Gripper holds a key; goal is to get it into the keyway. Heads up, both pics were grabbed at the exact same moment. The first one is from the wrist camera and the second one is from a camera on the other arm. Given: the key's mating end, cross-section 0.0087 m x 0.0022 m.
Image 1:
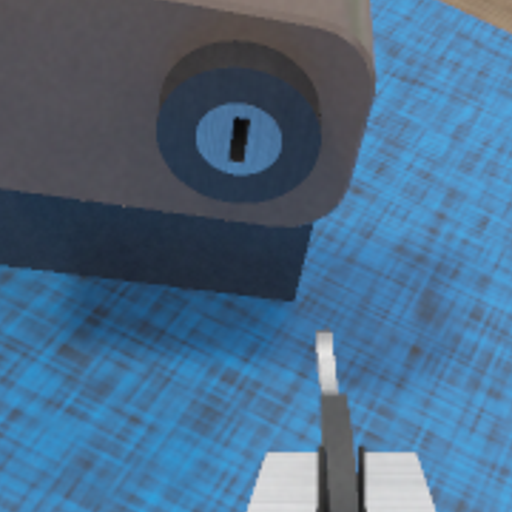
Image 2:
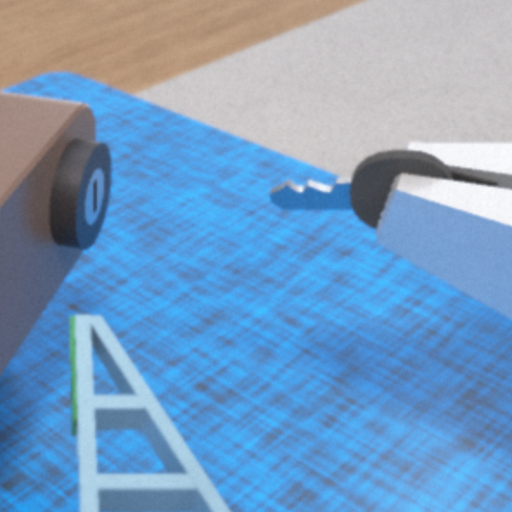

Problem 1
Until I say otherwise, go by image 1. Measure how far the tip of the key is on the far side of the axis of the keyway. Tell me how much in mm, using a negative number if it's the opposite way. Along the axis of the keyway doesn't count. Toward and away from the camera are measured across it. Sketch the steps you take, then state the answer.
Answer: Image 1: leading end at [323, 336], keyway at [239, 140]
Image 2: leading end at [270, 194], keyway at [94, 196]
Let g be the gap along the axis, d the offset away from image 1's camera, and s the offset to the right in image 1
s ≈ 13.6 mm
In image 1 it looks 26.6 mm out along the axis: 0.62 g + 0.78 d - 0.05 s = 26.6
In image 2 it looks 44.2 mm out along the axis: 0.96 g + 0.18 d + 0.22 s = 44.2
Solving: g = 42.7 mm, d = 1.0 mm
Final answer: 1.0
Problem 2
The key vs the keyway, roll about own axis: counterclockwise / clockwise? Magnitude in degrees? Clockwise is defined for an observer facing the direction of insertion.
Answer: Counterclockwise, 12°
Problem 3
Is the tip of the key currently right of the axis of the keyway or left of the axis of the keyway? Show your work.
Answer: Leading end at [323, 336], keyway at [239, 140]
Gap along the axis ≈ 42.9 mm
Pushed straight in, it lands at [318, 147]
Its miss has a component of 79.1 px right
Scale that way ≈ 5.82 px/mm
Offset = 79.1 / 5.82 = 13.6 mm
Final answer: Right
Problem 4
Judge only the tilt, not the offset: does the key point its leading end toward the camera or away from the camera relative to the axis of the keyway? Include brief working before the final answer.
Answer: If it were straight, the key would be seen about 49° from end-on
It's seen about 38° from end-on
Its rear end leans 49 - 38 = 11° toward the camera, so its leading end points away from the camera
Final answer: Away
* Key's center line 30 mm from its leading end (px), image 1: [338, 484]
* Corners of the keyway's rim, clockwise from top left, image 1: [234, 116], [250, 118], [243, 163], [228, 160]
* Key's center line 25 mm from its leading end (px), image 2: [373, 192]
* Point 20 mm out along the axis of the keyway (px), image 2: [169, 209]
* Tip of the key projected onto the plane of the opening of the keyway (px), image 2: [111, 169]
